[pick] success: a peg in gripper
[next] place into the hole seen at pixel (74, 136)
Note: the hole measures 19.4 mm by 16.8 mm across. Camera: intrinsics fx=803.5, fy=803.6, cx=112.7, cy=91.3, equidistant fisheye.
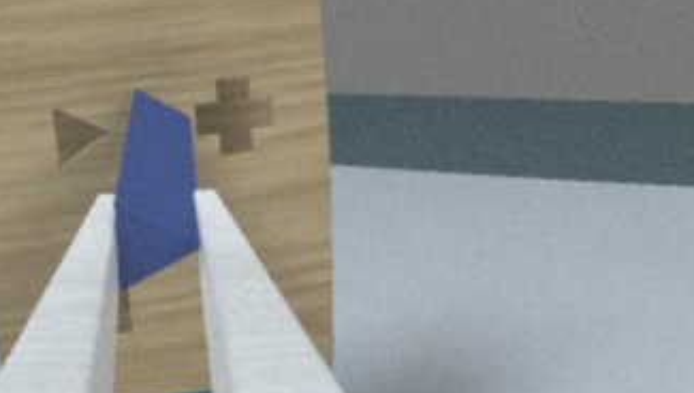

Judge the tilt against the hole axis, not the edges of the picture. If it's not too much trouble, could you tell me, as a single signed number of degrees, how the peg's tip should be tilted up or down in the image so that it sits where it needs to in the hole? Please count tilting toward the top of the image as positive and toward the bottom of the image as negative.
-3.5°

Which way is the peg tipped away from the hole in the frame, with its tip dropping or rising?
rising

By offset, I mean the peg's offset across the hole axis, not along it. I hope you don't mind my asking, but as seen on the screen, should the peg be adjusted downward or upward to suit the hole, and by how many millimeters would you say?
Downward, 5.9 mm

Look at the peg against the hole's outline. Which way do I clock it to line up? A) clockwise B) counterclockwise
B

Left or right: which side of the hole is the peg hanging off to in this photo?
right

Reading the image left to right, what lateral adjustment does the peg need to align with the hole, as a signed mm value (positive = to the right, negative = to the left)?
-23.9 mm

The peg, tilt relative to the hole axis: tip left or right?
right

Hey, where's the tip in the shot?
(154, 117)

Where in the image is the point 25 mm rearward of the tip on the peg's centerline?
(152, 141)

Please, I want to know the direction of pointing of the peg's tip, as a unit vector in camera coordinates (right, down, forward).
[0.07, -0.23, 0.97]

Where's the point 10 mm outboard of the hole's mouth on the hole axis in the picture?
(74, 143)

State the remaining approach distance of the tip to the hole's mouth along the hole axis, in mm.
Can't tell exactly when looking along the axis: probably 0 to 23 mm. A side view would settle it.

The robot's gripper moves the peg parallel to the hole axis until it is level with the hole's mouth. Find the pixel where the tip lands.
(153, 115)

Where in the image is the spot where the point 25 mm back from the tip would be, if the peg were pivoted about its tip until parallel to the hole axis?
(165, 136)
